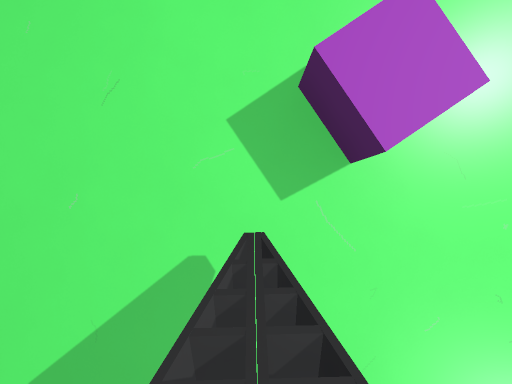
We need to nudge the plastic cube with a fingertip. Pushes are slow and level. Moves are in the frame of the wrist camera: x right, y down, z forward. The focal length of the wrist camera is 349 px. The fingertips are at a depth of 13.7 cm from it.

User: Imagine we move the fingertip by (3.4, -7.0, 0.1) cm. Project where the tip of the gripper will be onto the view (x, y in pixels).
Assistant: (340, 67)

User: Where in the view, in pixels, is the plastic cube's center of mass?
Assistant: (379, 84)

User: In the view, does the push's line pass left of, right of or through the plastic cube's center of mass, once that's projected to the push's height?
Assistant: Left of it

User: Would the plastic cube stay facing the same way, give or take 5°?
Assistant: No.
